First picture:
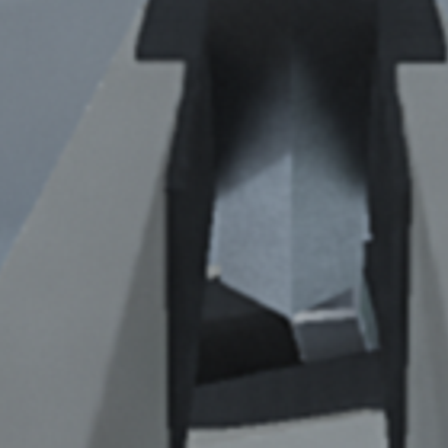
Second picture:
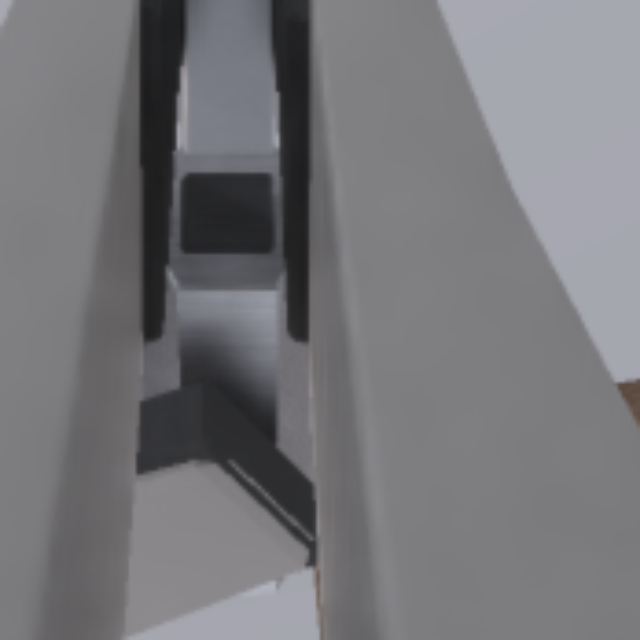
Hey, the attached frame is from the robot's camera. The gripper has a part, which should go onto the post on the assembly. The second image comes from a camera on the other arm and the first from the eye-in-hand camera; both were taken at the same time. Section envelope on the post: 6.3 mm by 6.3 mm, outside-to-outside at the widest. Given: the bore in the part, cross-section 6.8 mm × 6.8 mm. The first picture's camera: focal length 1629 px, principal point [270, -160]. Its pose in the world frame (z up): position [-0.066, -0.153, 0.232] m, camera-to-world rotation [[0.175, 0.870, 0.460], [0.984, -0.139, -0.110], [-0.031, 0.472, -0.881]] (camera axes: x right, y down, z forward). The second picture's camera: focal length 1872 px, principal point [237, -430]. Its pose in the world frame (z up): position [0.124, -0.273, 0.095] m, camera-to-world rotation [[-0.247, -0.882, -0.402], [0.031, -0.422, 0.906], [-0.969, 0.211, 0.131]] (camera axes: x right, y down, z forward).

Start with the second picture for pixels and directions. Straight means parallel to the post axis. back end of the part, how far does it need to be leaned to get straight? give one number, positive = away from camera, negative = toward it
-10°

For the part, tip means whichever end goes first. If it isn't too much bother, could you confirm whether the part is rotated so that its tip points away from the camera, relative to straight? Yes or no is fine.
No

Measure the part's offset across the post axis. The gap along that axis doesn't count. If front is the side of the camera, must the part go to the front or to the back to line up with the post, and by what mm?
To the back, 1.9 mm.

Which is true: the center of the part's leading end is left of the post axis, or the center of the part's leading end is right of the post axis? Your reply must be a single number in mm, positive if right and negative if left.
-0.1
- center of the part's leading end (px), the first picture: [291, 248]
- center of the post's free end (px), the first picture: [324, 284]
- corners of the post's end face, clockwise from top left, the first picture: [294, 261], [353, 256], [354, 308], [294, 313]
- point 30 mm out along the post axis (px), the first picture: [264, 73]
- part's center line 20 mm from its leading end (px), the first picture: [291, 104]
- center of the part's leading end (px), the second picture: [227, 212]
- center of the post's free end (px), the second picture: [228, 126]
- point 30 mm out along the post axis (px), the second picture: [229, 430]
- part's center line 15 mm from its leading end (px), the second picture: [229, 337]
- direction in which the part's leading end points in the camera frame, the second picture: [-0.01, -0.82, -0.57]
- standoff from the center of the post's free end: 6.1 mm
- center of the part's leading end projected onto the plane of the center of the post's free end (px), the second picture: [227, 145]
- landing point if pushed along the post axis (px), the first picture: [302, 286]

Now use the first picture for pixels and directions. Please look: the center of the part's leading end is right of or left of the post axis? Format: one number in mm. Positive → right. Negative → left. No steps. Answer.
-1.9
